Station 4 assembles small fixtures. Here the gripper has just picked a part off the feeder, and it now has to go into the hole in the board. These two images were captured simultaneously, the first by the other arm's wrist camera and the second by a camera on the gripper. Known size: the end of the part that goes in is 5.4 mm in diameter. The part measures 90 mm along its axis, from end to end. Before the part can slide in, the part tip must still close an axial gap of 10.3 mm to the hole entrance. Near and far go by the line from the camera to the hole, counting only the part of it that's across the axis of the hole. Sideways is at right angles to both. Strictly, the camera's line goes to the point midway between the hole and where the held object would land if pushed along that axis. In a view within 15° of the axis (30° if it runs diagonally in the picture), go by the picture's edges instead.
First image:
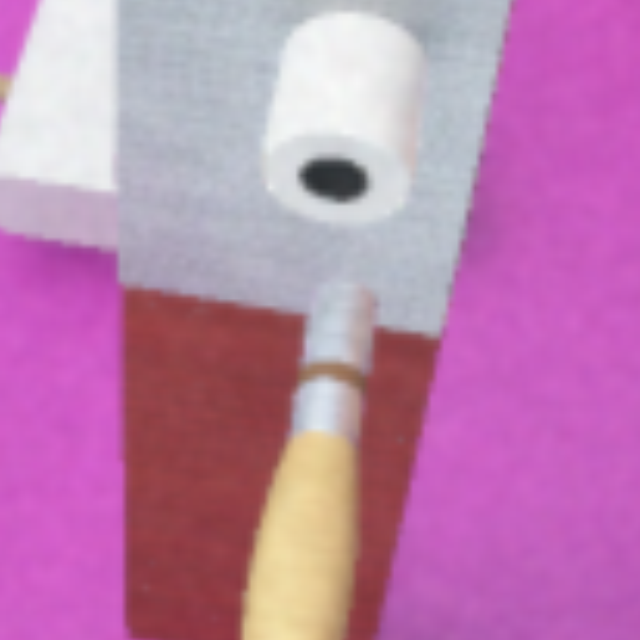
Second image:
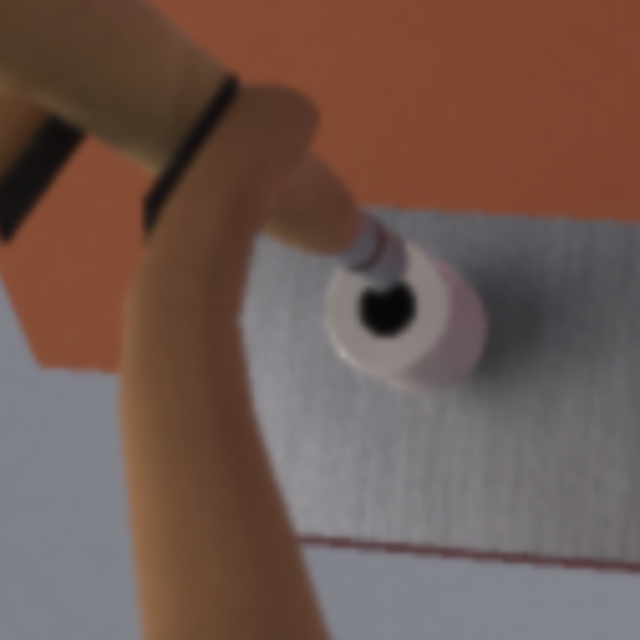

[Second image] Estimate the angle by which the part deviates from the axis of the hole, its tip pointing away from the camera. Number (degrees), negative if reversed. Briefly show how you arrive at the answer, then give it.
If it were straight, the part would be seen about 21° from end-on
It's seen about 21° from end-on
Its back end leans 21 - 21 = 0°
So: 0

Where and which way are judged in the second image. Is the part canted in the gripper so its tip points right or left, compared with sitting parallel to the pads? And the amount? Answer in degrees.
Right, 6°

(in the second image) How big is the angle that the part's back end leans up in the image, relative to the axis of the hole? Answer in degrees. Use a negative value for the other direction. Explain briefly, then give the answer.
Tip at [383, 261]
50 mm back along its center line: [180, 114]
If it were straight, that would be at [180, 126]
The difference has a component of 10.2 px up in the image
At about 14.07 px/mm, that's 10.2 / 14.07 = 0.7 mm
Its back end leans asin(0.7 / 50) = 1° that way, so its tip points down in the image
So: 1

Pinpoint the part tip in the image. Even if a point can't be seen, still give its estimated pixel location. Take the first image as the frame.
[345, 298]

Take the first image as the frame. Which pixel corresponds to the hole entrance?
[334, 179]

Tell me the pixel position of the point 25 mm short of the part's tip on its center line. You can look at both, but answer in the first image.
[304, 562]

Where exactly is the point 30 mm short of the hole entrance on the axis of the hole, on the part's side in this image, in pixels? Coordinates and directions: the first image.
[277, 481]

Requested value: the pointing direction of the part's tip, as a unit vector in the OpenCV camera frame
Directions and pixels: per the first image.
[0.14, -0.78, 0.60]

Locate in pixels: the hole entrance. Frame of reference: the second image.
[387, 306]

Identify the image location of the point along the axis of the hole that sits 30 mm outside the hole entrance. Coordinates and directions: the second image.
[282, 244]

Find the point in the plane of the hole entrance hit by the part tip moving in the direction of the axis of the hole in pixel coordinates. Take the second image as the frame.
[414, 281]

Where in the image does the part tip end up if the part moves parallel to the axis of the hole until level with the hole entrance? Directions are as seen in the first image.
[362, 202]
